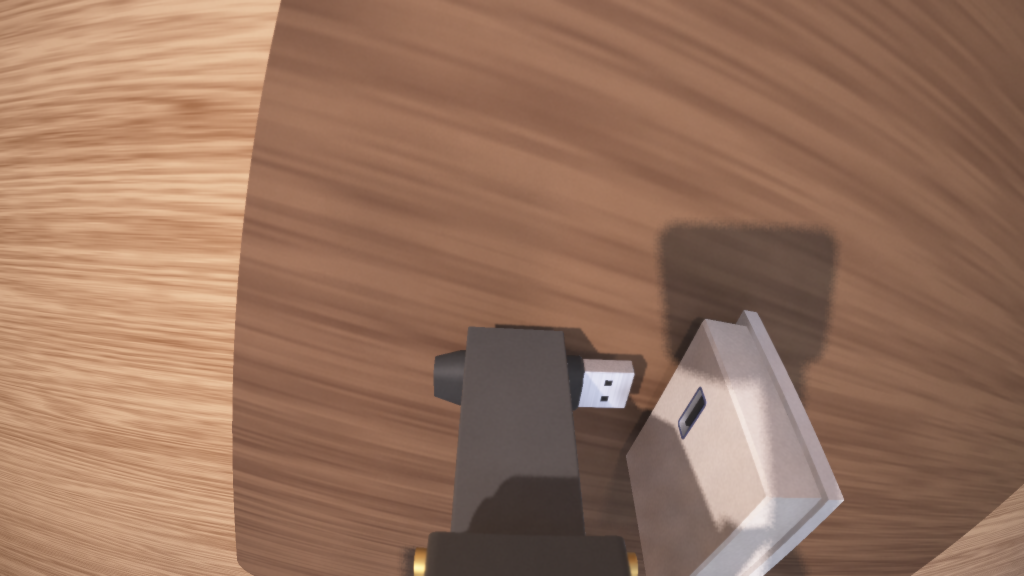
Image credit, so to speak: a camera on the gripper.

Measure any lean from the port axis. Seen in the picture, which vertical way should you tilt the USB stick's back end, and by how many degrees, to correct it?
Up, 6°

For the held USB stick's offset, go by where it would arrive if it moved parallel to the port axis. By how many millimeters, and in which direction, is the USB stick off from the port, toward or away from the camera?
5 mm away from the camera

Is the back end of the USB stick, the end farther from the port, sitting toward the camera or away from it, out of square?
Away from it

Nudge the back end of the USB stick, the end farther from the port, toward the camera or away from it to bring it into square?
Toward the camera

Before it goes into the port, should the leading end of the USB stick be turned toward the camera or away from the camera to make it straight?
away

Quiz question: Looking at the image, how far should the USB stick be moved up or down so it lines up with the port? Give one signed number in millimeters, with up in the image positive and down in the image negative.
-5 mm

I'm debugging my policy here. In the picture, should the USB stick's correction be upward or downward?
Downward
